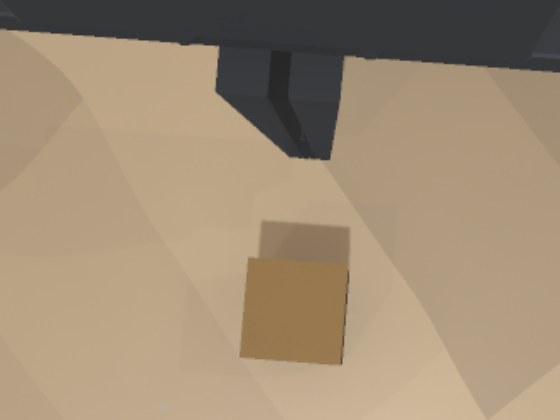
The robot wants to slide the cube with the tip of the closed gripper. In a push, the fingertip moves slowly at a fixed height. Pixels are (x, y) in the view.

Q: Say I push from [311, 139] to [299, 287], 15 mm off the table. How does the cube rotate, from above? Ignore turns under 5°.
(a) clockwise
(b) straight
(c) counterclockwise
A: b
